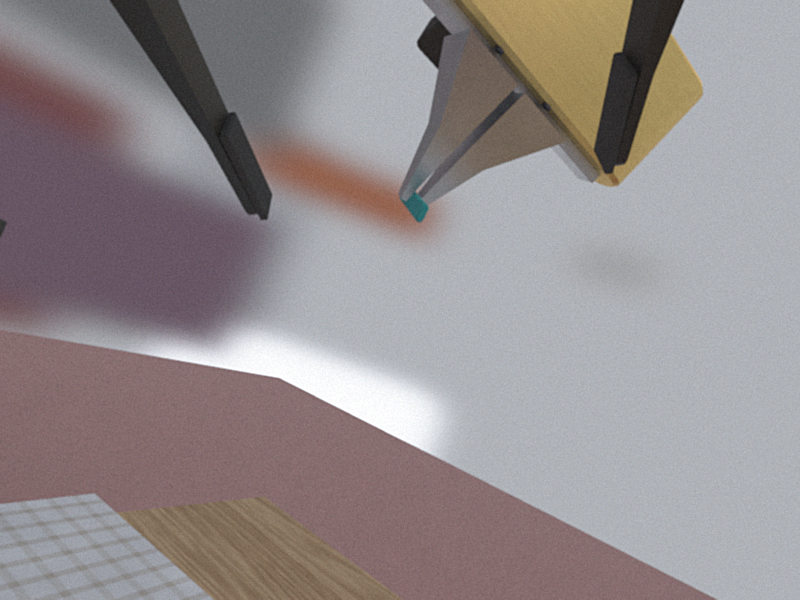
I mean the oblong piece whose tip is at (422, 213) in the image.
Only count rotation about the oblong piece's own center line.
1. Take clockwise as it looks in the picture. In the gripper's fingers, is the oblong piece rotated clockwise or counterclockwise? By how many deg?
counterclockwise, 15 degrees
